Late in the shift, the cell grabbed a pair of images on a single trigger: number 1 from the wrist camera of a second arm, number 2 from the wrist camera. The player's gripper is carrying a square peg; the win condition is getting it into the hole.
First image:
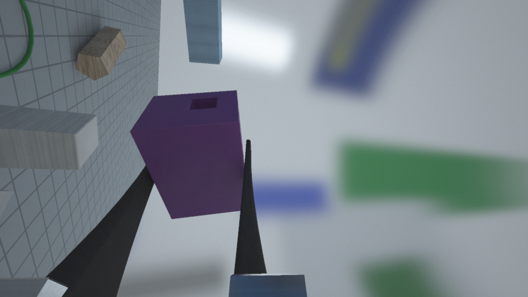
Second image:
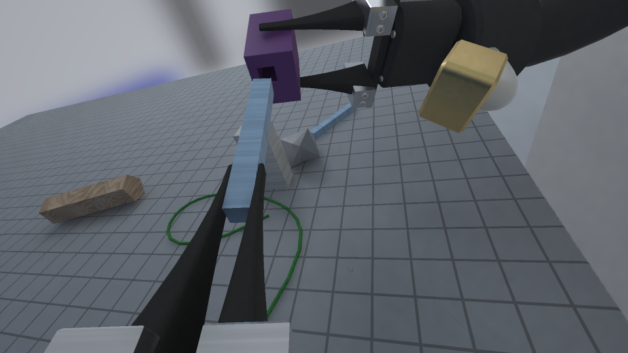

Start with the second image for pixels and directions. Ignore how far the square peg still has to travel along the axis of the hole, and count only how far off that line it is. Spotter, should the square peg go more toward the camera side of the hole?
No
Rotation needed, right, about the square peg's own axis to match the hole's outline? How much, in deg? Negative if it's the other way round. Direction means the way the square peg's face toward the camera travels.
-4
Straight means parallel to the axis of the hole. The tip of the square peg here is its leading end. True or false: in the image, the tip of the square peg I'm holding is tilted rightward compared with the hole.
True
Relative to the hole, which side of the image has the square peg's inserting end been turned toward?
Right
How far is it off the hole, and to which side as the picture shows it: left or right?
2 mm to the left
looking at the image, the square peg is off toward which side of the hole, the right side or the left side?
the left side
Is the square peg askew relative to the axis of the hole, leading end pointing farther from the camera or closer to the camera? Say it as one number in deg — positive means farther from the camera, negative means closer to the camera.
6
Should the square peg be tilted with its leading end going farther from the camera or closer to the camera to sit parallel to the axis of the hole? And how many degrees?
6 degrees closer
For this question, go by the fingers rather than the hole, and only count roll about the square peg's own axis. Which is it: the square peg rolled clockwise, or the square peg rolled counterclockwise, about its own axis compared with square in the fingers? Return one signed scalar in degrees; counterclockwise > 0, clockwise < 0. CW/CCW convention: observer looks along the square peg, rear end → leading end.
0
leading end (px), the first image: (206, 59)
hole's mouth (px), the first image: (203, 102)
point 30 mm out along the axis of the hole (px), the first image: (186, 21)
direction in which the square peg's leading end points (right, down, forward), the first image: [-0.09, 0.81, 0.57]
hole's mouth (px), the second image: (267, 75)
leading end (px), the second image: (263, 86)
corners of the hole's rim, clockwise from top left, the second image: (256, 69), (273, 66), (277, 81), (261, 83)
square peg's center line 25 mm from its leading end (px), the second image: (259, 112)
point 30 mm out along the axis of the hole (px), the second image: (265, 107)
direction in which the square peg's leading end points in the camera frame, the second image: [-0.03, -0.77, 0.64]
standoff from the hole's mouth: 0.017 m
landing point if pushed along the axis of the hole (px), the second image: (264, 69)
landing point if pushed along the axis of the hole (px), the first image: (214, 101)
